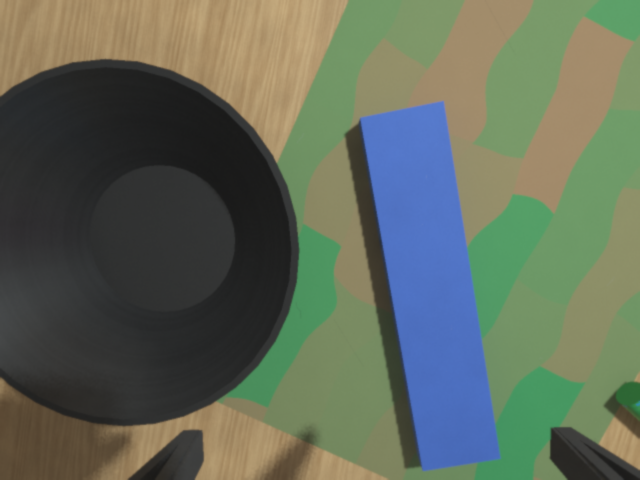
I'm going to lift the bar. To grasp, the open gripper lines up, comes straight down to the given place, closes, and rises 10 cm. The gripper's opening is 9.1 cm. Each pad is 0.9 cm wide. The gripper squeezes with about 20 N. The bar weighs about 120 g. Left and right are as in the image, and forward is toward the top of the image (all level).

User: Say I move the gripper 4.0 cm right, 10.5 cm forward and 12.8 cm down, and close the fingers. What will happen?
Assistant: It's held firmly, and lifts cleanly.

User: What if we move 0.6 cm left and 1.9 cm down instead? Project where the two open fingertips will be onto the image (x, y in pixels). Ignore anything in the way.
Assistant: [205, 408] and [498, 405]

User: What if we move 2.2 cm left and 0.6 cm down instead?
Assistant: [132, 431] and [456, 428]
